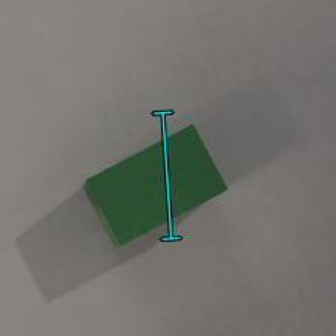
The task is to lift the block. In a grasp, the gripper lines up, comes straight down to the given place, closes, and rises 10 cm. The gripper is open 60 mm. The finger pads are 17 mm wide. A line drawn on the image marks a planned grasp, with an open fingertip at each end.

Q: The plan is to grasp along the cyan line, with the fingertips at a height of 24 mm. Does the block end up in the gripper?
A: Yes.
